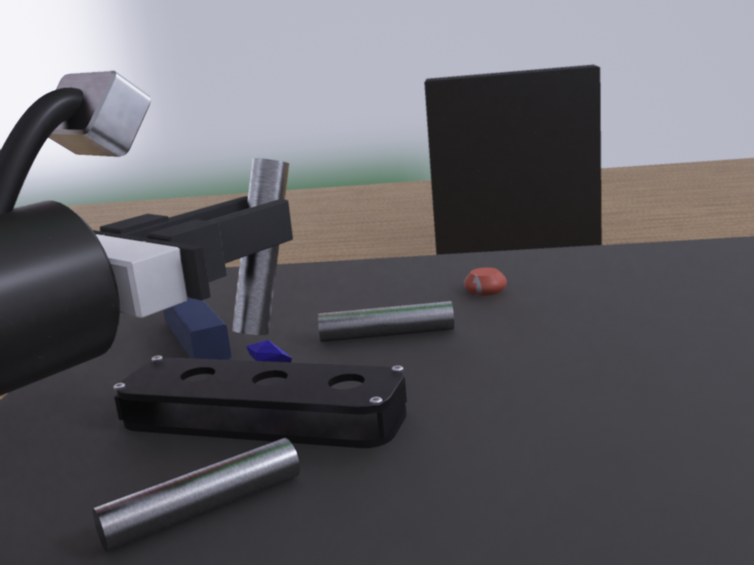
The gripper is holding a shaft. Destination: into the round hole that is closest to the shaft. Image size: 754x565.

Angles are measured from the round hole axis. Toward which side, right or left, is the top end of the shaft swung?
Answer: right
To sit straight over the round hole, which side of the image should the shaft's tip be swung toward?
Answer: Right
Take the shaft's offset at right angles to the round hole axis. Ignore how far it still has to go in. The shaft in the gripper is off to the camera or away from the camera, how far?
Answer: To the camera, 7.6 mm.
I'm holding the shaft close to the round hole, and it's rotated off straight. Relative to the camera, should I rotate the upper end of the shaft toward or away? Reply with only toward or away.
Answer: toward
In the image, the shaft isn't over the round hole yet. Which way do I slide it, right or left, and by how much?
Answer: Right, 7.3 mm
